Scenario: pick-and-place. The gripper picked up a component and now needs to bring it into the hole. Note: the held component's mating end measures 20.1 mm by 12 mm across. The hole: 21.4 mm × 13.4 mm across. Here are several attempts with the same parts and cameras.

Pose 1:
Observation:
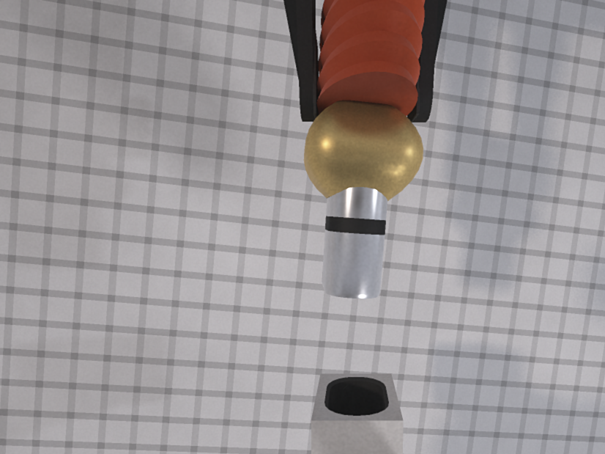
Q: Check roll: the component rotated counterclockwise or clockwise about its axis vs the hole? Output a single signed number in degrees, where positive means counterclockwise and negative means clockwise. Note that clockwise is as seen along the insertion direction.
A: 7
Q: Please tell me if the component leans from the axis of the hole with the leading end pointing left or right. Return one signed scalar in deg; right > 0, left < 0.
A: -4
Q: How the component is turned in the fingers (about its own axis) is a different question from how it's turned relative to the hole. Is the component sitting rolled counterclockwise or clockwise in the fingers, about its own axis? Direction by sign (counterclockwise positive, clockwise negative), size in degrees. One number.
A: 5
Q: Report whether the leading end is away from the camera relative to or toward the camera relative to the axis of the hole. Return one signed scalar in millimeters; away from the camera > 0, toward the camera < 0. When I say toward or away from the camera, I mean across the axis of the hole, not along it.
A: -5
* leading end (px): [349, 290]

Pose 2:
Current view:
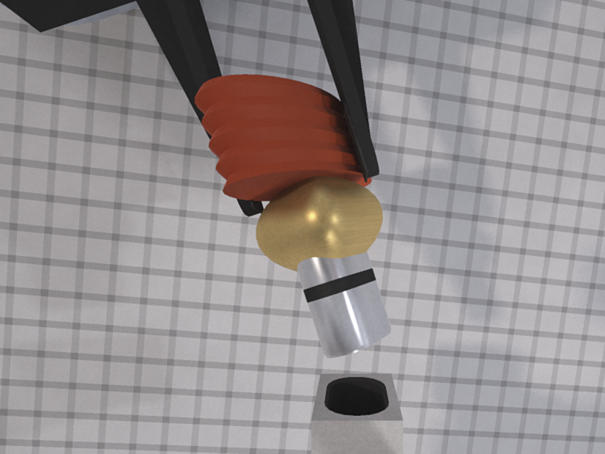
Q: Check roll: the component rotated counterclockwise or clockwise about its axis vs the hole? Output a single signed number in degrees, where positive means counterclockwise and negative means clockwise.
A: -32
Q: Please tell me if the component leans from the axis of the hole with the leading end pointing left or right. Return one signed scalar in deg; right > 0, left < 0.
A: 18
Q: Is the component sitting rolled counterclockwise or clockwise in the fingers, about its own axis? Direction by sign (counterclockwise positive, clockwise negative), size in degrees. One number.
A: -32
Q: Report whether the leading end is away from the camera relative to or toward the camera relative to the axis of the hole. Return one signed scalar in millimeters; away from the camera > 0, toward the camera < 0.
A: -2
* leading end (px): [360, 344]

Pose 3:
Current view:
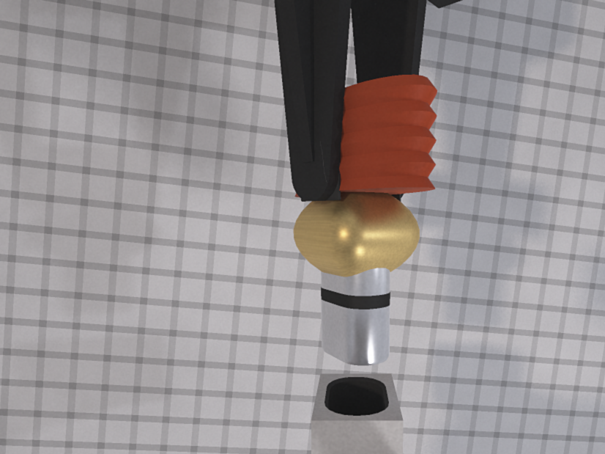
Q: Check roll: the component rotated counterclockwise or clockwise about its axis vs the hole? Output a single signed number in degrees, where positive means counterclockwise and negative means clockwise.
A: 33
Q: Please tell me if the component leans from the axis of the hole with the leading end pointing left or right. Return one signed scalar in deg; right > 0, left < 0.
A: 0
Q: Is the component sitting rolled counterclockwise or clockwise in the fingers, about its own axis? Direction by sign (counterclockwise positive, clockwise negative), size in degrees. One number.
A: -17
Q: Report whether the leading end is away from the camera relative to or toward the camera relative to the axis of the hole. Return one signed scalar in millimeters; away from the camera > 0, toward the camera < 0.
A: 3
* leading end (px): [354, 353]

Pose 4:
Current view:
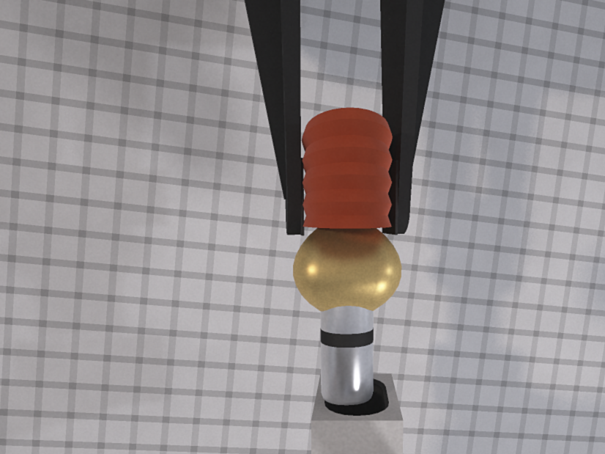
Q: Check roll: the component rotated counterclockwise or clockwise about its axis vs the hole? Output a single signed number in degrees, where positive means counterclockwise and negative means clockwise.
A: 3
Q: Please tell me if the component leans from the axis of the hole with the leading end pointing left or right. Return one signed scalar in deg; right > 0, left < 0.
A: 0
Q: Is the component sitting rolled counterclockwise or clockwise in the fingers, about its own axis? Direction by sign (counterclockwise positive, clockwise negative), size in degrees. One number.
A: -8
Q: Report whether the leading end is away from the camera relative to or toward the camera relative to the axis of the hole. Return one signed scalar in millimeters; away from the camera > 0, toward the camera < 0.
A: 0
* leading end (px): [346, 388]

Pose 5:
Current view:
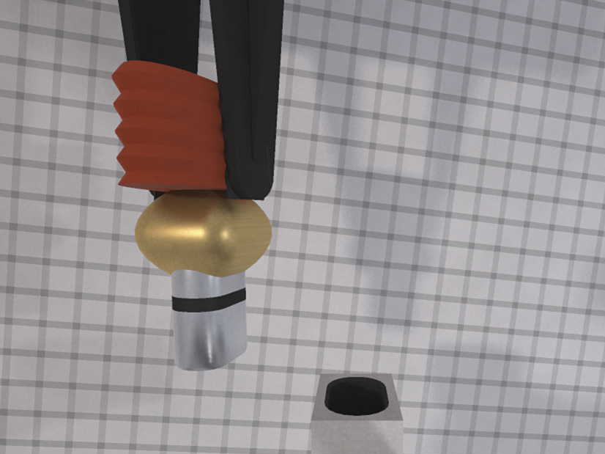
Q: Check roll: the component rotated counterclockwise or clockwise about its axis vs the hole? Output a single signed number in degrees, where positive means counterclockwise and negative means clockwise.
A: -12
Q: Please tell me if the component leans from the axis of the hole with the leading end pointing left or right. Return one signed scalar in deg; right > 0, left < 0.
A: 0
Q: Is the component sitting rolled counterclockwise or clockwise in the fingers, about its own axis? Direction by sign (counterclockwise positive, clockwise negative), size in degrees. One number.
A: 16
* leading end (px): [213, 357]

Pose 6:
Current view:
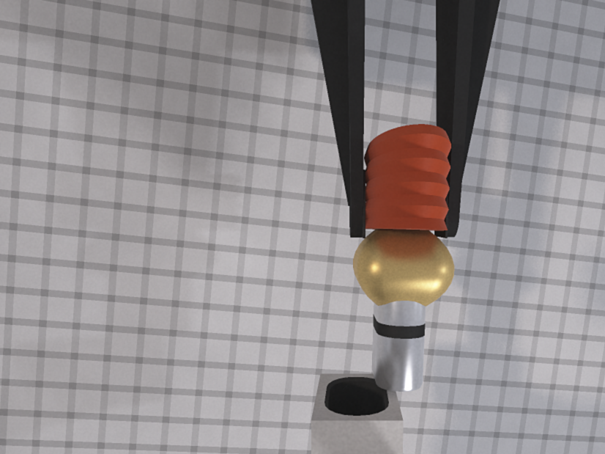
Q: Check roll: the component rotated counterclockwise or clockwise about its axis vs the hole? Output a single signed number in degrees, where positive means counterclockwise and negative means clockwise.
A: 3
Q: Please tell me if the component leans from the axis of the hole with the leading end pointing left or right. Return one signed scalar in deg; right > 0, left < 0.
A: -1
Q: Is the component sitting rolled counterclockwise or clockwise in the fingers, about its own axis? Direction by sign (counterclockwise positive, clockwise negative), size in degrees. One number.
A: 0
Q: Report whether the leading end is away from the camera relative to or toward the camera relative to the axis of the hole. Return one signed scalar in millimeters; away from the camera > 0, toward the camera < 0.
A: 10
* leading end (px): [396, 378]

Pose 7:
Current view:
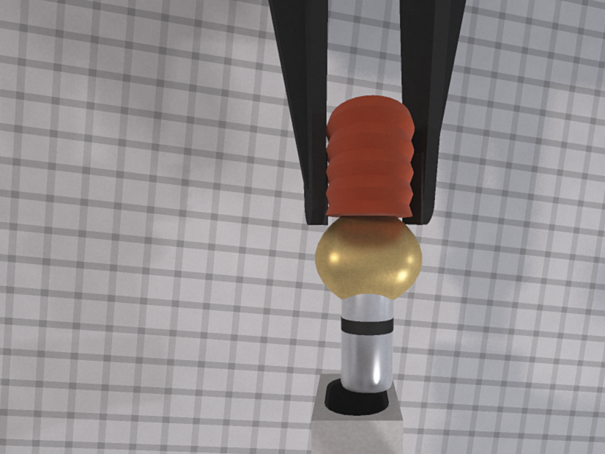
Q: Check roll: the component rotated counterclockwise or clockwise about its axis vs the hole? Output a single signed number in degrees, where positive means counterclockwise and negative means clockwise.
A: -1
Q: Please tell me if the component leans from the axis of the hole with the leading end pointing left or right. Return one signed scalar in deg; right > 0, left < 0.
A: -1
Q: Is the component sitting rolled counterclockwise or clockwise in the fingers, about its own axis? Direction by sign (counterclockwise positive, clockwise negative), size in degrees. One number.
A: -16
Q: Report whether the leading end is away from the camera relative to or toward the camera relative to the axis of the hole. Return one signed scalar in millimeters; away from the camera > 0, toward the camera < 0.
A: 1
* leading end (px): [366, 377]

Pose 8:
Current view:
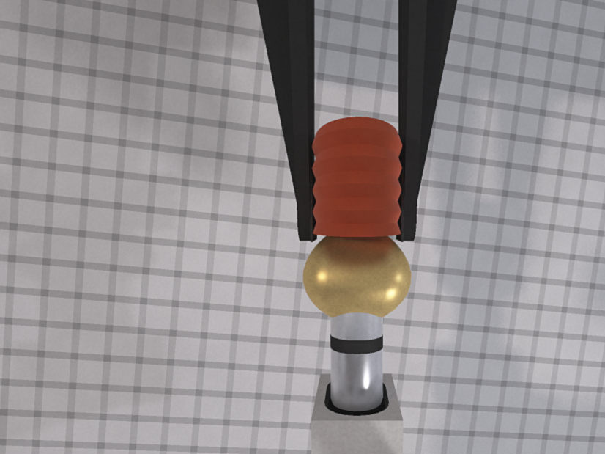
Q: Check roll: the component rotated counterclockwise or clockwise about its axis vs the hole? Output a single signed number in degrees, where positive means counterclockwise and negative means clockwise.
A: 0
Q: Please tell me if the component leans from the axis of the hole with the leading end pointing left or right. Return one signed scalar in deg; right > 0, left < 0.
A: 0
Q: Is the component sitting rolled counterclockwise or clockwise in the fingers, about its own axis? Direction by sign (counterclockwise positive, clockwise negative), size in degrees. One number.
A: 0
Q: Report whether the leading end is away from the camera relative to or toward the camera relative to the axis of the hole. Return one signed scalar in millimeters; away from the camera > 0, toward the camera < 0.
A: 0
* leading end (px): [356, 393]
